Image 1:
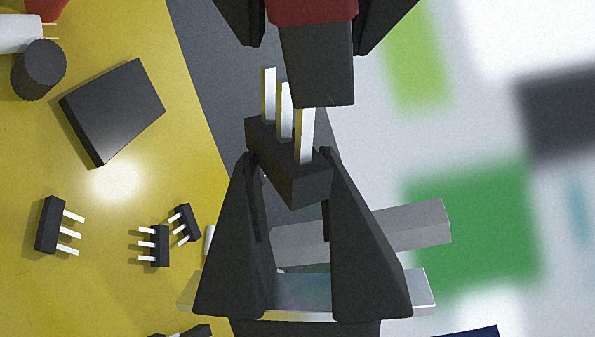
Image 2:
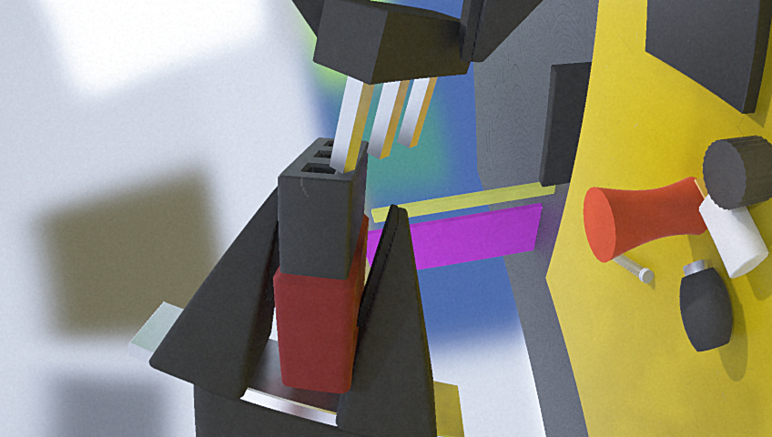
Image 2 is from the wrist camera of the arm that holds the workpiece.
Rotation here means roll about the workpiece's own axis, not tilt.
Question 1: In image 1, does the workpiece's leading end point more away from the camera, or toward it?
toward
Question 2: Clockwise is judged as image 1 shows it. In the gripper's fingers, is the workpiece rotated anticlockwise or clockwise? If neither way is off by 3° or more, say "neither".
anticlockwise
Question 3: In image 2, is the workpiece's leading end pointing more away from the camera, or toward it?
away
